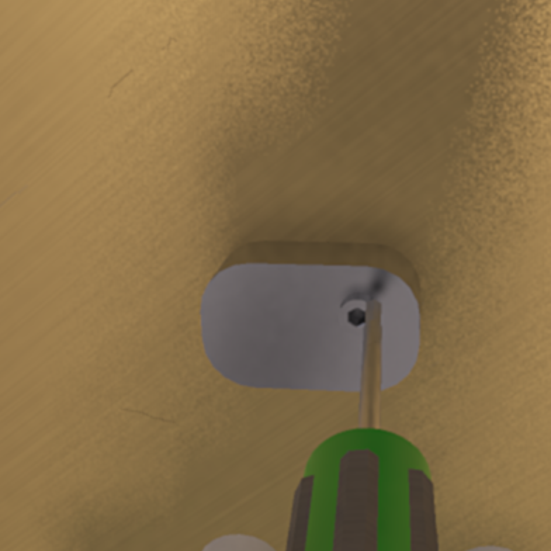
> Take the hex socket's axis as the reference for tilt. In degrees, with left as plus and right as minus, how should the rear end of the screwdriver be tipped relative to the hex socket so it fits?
+4°

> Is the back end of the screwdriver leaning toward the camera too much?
No

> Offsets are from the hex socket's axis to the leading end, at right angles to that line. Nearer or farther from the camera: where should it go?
farther

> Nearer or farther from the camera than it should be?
nearer

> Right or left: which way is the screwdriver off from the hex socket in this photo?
It's off to the right.

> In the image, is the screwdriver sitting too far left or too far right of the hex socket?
Right

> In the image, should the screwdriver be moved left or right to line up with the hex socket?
Left
